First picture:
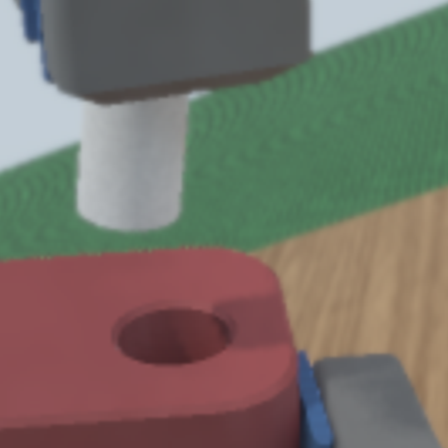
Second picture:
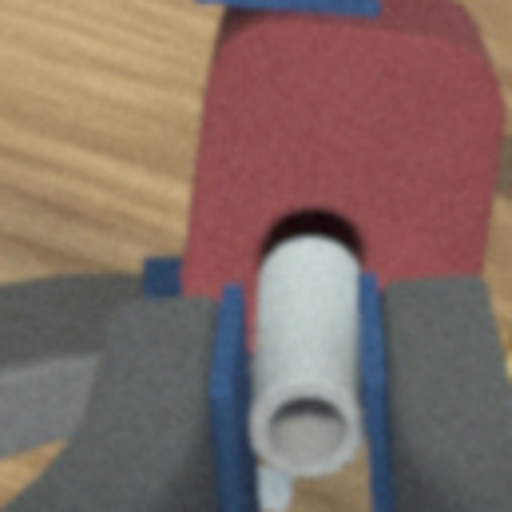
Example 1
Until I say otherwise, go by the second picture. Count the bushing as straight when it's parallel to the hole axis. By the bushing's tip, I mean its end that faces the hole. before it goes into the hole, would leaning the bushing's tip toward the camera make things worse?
yes
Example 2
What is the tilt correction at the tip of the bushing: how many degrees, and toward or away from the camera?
7° away from the camera
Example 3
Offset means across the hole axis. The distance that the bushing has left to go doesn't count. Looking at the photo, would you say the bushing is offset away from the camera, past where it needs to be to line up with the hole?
No
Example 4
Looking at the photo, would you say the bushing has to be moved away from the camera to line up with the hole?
Yes
